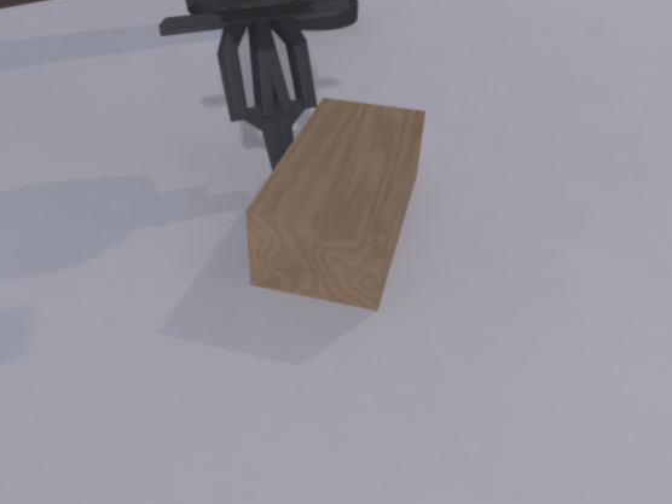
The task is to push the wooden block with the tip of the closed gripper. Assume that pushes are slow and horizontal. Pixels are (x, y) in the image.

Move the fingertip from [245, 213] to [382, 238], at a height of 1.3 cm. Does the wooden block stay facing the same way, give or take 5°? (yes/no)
no
